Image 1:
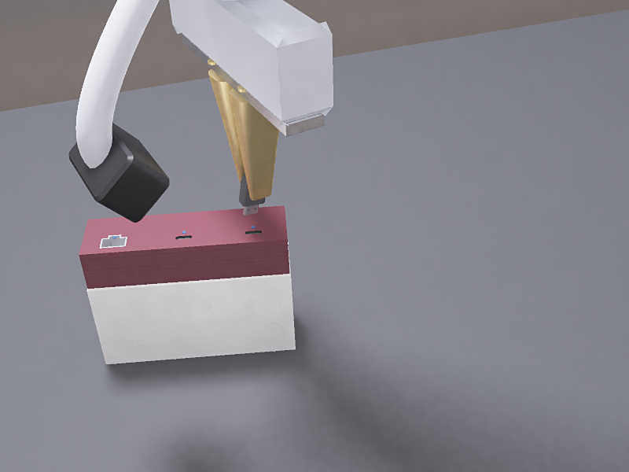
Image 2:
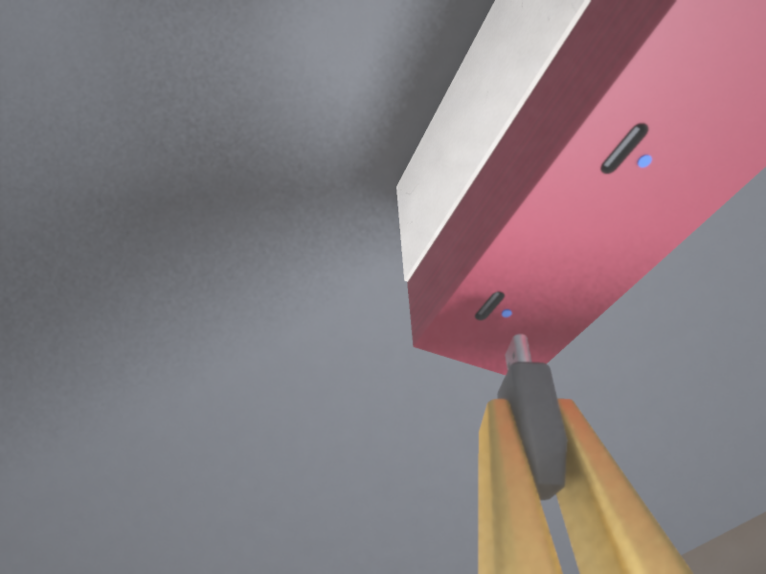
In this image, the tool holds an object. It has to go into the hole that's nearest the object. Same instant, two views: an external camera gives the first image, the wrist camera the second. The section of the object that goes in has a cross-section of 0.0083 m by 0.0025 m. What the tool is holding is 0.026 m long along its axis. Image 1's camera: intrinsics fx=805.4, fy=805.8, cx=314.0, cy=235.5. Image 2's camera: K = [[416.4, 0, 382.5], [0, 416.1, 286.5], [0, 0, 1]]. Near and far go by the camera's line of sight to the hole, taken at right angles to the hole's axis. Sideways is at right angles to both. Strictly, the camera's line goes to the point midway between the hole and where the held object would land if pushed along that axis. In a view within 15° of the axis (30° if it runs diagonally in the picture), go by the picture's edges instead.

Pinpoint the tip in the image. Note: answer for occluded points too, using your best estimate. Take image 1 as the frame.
(250, 213)
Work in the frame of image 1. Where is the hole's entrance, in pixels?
(253, 232)
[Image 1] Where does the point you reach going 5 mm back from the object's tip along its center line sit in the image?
(251, 205)
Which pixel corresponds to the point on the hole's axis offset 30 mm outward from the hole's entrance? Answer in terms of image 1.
(248, 184)
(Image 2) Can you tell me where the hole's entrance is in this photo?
(489, 306)
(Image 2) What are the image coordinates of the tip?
(515, 345)
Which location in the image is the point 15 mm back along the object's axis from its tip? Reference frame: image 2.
(529, 423)
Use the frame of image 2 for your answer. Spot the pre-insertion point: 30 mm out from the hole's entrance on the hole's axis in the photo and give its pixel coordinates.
(531, 441)
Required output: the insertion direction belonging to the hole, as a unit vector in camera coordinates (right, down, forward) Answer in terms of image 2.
[-0.01, -0.65, 0.76]
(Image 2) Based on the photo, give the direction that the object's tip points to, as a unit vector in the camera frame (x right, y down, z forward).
[0.05, -0.76, 0.64]
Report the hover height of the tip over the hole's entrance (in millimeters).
10
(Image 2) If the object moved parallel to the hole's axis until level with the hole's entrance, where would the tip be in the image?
(502, 307)
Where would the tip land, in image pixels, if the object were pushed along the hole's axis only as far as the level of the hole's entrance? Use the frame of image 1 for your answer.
(251, 229)
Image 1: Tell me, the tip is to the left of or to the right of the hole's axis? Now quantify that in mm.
1 mm left
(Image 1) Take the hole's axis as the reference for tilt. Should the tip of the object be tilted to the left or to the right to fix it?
The tip should be tilted to the right.
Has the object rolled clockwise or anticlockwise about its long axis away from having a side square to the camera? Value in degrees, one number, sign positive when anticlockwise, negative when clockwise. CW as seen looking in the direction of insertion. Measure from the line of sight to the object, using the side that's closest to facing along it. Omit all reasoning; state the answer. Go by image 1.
29.2
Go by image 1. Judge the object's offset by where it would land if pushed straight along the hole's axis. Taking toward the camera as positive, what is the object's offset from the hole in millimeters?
-3 mm
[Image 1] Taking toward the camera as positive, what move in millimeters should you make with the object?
3 mm
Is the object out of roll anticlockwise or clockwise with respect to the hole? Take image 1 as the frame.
Anticlockwise
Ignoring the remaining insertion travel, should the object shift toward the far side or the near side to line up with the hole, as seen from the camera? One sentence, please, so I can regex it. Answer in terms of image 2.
It should shift toward the near side.
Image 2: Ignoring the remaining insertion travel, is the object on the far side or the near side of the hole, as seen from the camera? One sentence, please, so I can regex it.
It is on the far side.
